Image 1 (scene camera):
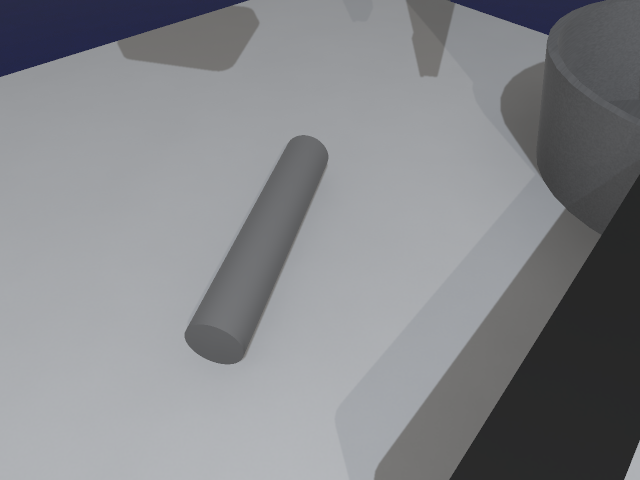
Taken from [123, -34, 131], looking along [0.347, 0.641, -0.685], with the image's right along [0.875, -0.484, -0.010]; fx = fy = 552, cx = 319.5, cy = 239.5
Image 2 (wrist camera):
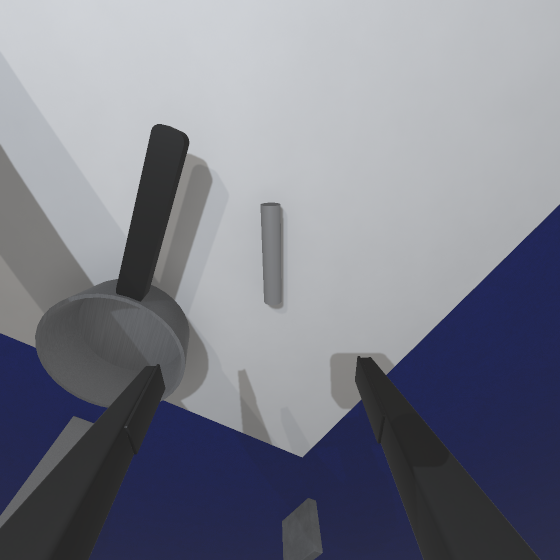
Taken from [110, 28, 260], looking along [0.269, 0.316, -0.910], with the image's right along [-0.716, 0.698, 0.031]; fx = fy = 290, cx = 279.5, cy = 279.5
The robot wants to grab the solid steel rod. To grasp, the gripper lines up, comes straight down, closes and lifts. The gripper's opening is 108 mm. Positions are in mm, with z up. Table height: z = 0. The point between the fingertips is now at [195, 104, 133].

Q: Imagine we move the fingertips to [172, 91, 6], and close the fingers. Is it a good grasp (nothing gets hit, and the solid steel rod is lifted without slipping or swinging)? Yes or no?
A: Yes

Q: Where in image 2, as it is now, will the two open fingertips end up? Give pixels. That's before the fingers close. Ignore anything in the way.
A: [212, 255] and [329, 251]

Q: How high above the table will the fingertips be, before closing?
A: 6 mm

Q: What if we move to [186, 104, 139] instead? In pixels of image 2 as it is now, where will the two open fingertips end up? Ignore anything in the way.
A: [168, 375] and [371, 367]

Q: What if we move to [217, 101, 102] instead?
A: [154, 358] and [315, 352]

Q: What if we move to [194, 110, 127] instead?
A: [175, 372] and [360, 364]

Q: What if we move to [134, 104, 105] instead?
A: [241, 285] and [423, 278]
